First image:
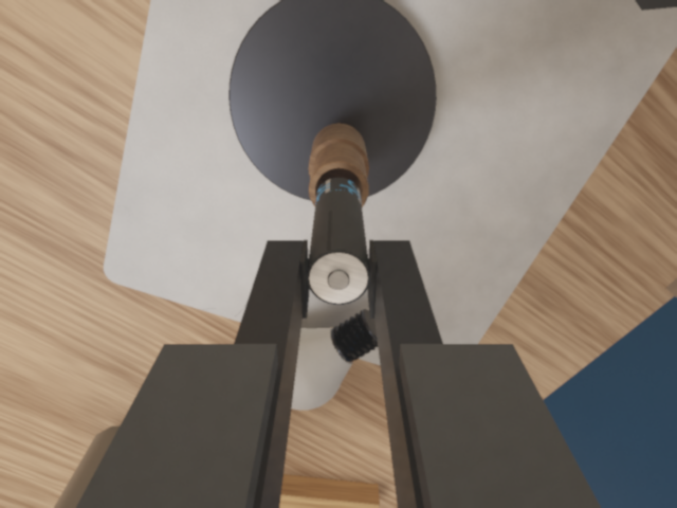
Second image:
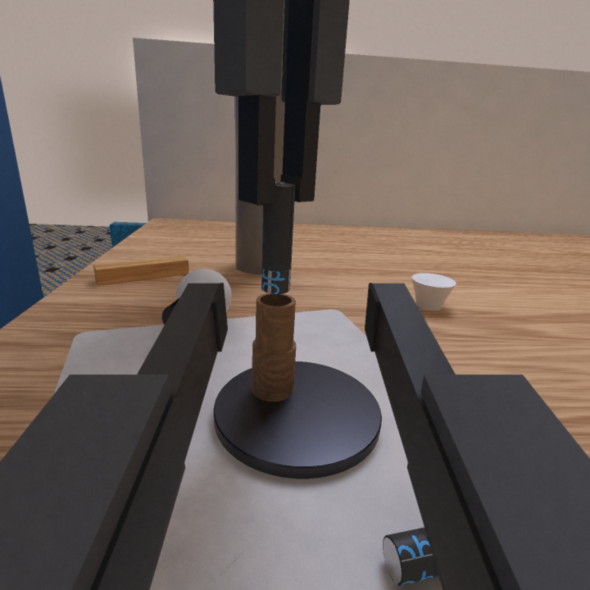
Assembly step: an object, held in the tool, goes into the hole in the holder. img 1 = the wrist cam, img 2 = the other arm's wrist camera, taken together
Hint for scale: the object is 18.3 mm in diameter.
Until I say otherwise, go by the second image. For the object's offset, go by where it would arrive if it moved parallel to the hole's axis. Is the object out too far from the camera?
Yes
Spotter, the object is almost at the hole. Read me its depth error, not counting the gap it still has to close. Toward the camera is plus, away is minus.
-1 mm
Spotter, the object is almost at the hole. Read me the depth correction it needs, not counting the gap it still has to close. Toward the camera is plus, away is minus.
+1 mm
